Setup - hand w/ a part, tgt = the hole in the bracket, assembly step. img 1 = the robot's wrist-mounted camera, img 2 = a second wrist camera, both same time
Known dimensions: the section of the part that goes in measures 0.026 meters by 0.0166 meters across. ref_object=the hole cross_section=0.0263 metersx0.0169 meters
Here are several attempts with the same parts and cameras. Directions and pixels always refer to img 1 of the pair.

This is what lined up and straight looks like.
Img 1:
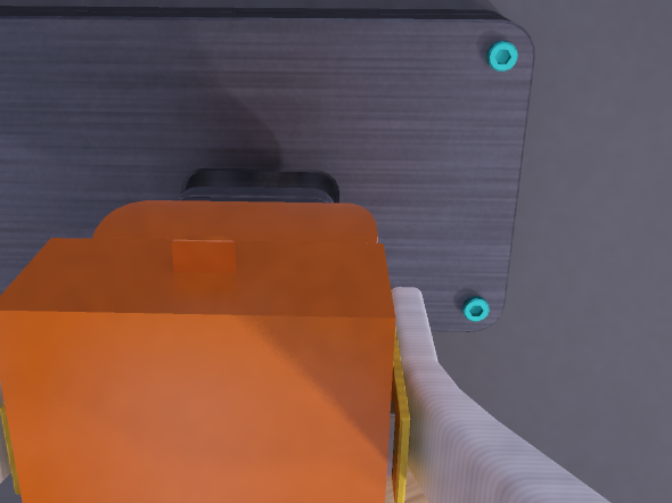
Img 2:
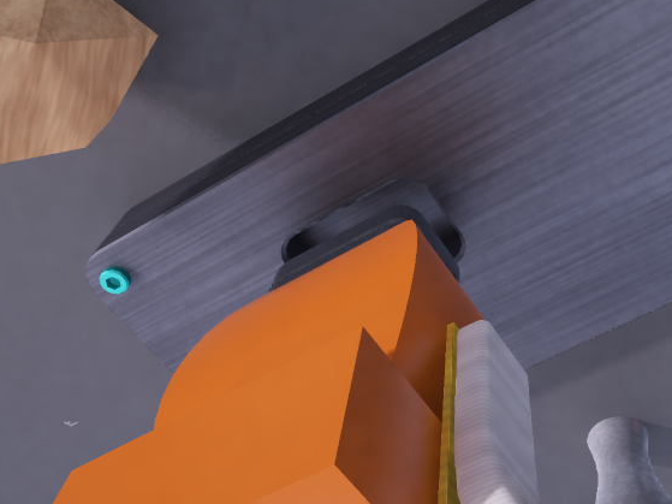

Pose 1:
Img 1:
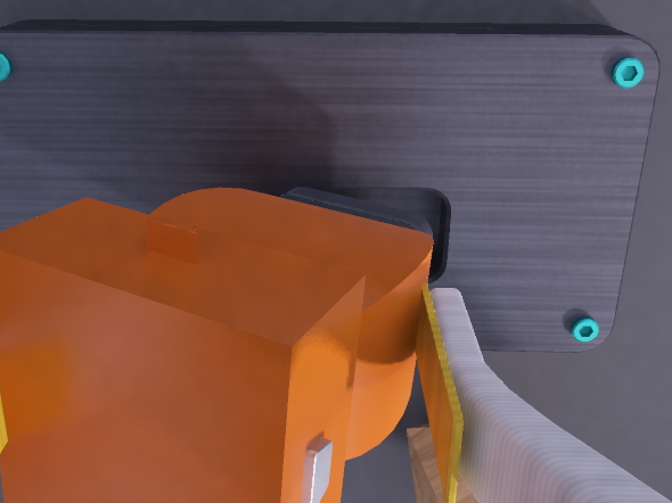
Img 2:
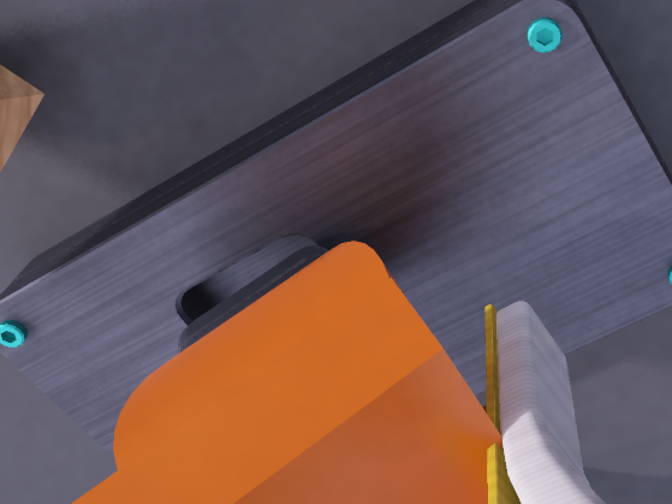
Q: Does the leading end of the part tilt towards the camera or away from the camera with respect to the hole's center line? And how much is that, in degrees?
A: 4.8° away

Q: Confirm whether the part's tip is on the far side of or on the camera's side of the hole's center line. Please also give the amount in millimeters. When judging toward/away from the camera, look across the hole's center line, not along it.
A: 1.2 mm to the camera's side

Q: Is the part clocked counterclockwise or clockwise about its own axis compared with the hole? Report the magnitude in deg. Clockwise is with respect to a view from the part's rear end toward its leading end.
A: 3.8° clockwise

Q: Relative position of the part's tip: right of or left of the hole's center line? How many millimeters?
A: 2.2 mm left
